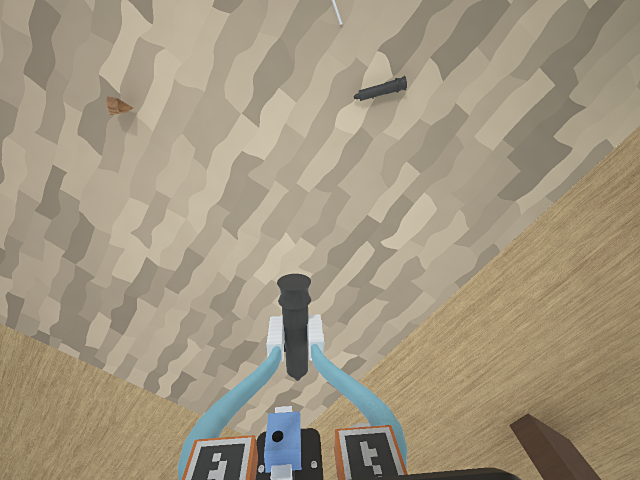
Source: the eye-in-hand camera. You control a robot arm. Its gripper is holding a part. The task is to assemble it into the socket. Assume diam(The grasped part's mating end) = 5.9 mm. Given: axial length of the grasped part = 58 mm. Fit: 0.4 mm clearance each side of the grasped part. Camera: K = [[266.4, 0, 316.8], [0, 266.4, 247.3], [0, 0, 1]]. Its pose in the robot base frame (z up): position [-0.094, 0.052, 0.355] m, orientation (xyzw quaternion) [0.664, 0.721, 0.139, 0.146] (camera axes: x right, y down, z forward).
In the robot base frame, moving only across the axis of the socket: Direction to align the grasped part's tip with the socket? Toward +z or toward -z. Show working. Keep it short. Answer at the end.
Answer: Move to the right ≈ -12.2 mm, along [-0.06, 0.98, -0.17]
Move away from the viewer ≈ 0.3 mm, along [0.06, -0.17, -0.98]
z: -12.2 × -0.17 + 0.3 × -0.98 = 1.8 mm
Final answer: +z
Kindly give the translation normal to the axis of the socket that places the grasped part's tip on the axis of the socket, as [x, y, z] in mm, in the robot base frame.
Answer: [0.8, -12.0, 1.8]
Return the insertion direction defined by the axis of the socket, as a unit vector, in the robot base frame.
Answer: [1.00, 0.07, 0.05]
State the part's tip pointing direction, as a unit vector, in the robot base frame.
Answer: [1.00, 0.08, 0.01]
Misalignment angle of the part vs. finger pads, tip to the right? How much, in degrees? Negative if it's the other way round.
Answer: 0
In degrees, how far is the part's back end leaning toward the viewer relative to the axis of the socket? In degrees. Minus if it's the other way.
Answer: 2
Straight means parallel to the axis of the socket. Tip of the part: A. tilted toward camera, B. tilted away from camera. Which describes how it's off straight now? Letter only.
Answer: B
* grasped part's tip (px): (297, 378)
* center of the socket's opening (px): (277, 436)
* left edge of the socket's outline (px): (271, 437)
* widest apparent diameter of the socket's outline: 13 px
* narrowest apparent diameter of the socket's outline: 11 px
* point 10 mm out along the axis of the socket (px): (276, 423)
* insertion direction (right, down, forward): [-0.01, 0.94, 0.35]
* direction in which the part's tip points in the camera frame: [0.00, 0.92, 0.39]
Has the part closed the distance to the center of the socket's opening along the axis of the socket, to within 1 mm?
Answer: no
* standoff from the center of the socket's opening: 41.4 mm
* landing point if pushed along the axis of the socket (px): (299, 433)
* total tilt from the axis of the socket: 2 deg
